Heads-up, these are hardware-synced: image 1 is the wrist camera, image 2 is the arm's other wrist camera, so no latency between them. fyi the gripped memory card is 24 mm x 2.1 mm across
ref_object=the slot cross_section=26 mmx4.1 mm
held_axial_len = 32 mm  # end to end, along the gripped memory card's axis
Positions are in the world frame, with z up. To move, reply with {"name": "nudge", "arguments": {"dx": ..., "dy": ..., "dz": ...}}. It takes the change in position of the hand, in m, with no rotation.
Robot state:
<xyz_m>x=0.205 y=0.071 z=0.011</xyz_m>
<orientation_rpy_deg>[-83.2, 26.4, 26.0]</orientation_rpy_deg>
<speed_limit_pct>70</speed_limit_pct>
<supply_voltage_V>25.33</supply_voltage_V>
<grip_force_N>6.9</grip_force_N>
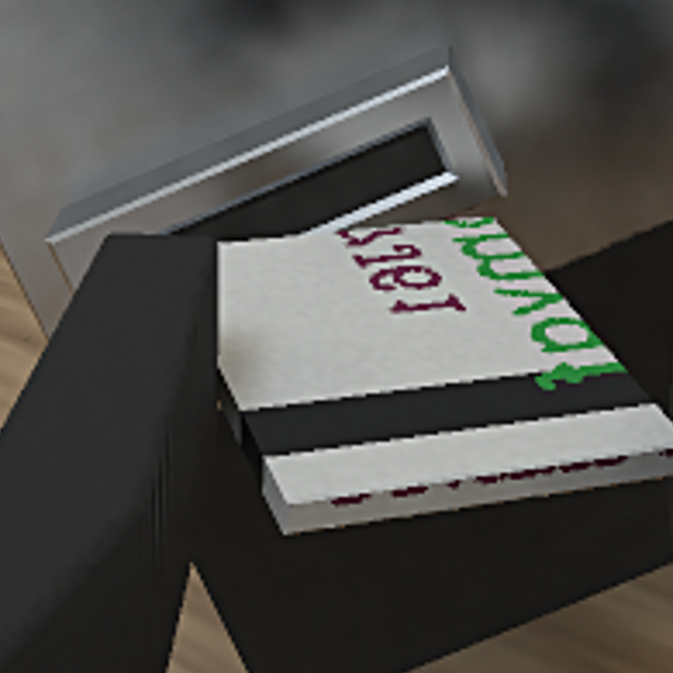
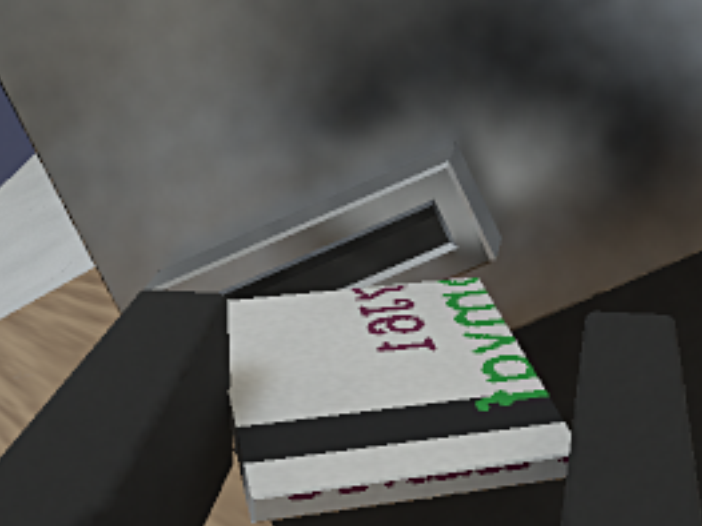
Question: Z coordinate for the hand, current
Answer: 0.011

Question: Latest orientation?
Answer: [-83.2, 26.4, 26.0]
